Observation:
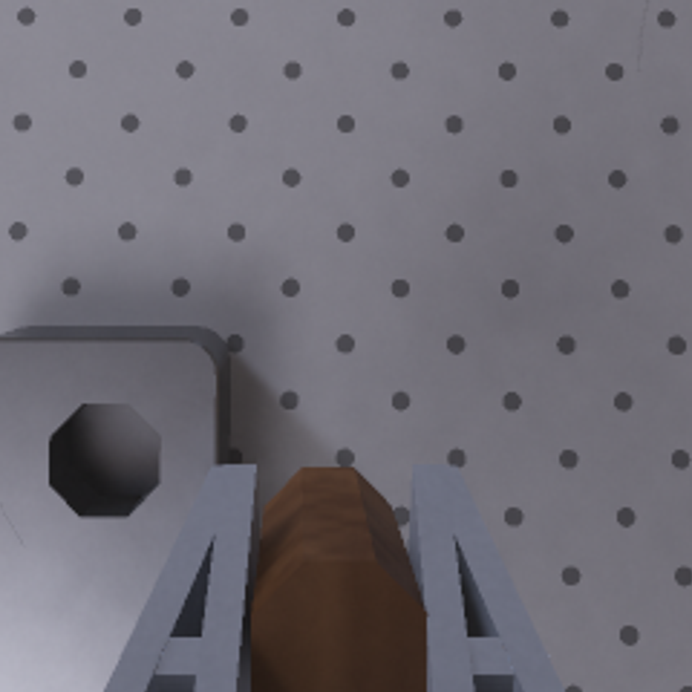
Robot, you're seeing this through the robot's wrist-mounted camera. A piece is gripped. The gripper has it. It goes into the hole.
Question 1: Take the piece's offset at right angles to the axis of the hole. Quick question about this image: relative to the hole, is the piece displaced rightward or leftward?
It's displaced rightward.
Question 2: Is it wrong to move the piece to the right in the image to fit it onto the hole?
Yes
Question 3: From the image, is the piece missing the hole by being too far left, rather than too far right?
No
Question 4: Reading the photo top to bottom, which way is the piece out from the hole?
Toward the bottom
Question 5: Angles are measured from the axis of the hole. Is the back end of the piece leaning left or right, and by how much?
Right, 2°
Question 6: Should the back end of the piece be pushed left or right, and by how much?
Left, 2°
